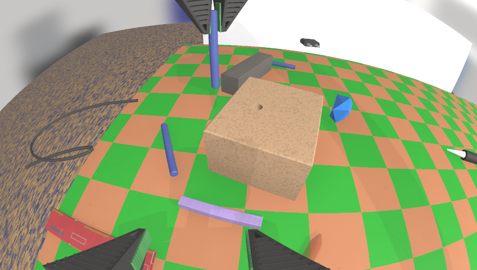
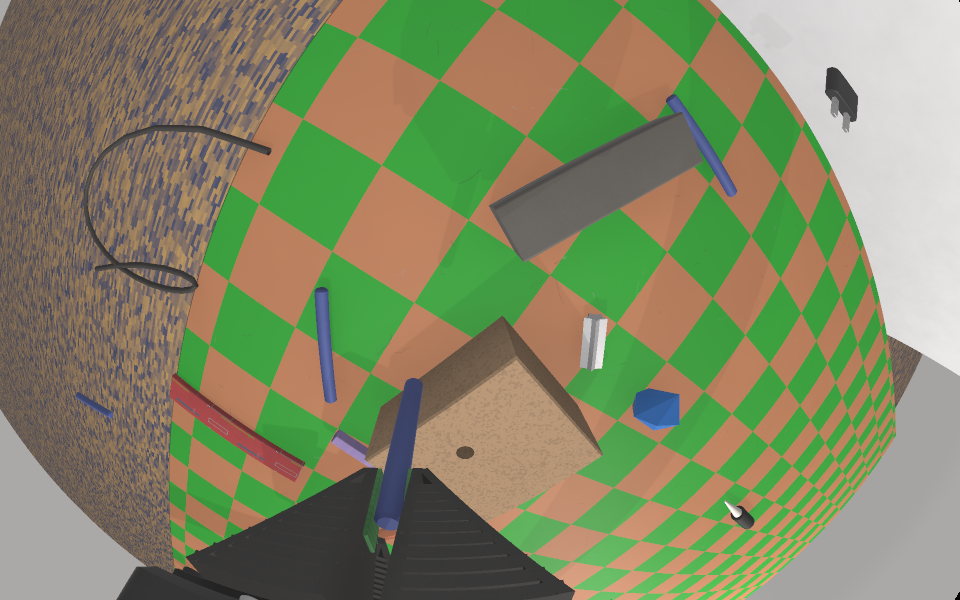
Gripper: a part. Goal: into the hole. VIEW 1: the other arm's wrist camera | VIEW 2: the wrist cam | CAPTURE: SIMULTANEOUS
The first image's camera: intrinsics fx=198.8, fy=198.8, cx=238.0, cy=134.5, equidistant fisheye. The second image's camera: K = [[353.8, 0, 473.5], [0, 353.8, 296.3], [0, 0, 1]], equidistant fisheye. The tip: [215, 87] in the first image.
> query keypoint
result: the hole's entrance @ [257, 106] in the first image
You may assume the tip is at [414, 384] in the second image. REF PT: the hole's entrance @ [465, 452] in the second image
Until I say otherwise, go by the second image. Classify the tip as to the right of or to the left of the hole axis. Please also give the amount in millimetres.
23.8 mm left

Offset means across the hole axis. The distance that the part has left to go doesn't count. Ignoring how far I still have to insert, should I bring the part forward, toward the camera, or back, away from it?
I should bring it back.

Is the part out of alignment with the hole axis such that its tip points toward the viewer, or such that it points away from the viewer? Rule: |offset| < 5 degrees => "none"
none

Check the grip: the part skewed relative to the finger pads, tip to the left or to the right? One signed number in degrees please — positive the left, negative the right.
0.0
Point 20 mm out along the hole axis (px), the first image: [259, 85]
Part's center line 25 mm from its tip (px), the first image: [214, 62]
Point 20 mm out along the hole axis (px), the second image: [466, 483]
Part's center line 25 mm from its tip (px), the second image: [406, 421]
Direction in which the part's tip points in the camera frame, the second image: [-0.05, -0.28, 0.96]
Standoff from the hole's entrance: 2.6 mm
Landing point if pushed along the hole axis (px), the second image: [414, 381]
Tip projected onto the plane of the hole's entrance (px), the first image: [215, 89]

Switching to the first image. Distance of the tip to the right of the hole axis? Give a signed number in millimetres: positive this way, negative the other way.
-36.4

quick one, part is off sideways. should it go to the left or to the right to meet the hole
to the right
